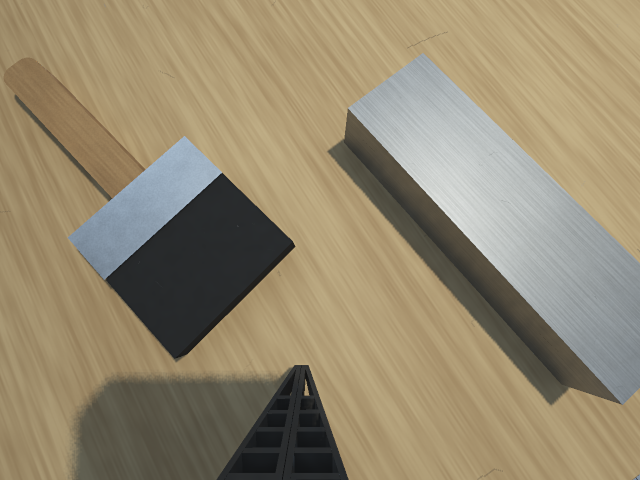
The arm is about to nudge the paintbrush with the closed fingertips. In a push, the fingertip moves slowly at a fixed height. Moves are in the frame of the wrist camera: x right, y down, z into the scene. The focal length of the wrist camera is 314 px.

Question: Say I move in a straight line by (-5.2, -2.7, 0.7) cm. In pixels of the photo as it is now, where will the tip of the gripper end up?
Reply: (180, 299)

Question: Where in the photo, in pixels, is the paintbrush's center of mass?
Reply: (149, 204)

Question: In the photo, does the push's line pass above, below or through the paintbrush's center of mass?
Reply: Below it

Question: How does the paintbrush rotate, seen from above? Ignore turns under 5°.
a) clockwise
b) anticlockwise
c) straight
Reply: a

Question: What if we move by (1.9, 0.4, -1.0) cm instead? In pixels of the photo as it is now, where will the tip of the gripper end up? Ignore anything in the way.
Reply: (350, 391)

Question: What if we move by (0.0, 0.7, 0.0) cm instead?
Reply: (301, 386)
